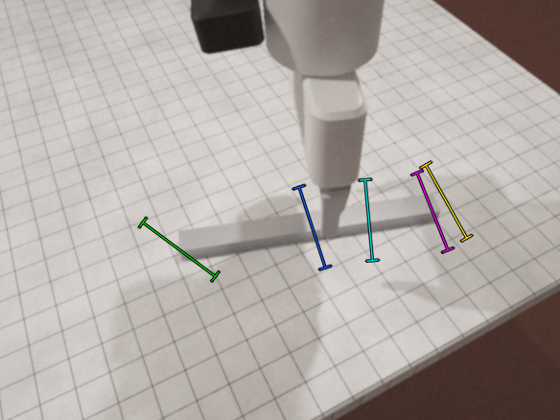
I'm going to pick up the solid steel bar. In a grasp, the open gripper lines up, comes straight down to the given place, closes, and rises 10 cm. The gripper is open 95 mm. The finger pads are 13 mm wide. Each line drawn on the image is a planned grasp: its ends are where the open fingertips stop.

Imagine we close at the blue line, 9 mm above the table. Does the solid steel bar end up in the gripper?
Yes
